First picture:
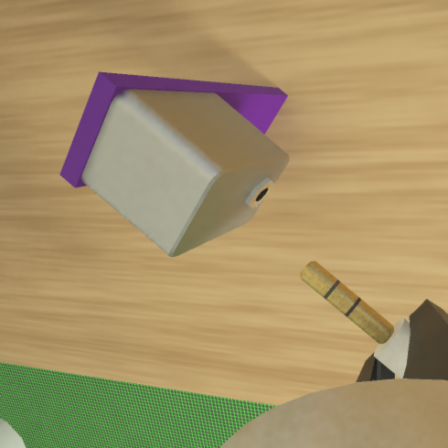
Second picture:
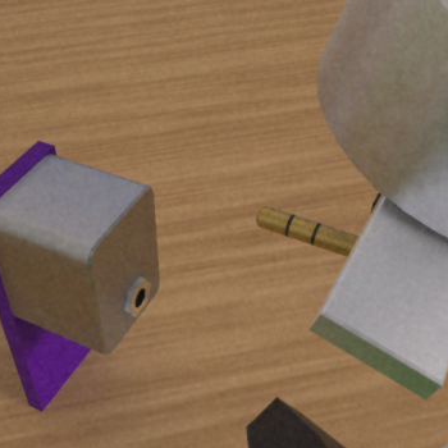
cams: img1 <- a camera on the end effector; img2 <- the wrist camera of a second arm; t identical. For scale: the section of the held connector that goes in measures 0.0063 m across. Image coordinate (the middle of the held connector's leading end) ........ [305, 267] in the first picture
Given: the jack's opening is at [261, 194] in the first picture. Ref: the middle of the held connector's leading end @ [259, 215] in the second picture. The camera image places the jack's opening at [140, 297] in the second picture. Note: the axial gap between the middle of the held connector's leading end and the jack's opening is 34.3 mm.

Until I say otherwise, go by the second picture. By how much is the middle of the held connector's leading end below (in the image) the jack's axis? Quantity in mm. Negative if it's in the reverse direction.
-35.7
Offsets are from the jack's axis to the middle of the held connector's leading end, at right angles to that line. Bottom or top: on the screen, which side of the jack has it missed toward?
top
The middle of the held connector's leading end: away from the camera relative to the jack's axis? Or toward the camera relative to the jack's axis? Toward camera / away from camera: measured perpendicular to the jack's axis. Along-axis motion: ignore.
toward
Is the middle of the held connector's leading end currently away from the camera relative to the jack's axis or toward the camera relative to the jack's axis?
toward
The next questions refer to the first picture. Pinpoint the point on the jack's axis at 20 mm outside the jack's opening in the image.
[302, 228]
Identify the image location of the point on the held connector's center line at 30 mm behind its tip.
[388, 336]
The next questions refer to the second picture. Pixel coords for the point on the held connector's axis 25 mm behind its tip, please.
[344, 243]
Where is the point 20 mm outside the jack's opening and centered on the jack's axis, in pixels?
[194, 318]
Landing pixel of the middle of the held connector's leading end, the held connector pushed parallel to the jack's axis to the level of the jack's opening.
[153, 181]
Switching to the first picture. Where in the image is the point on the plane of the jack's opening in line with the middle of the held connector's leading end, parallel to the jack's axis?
[211, 187]
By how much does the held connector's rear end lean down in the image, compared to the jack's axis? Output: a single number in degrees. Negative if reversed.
-1
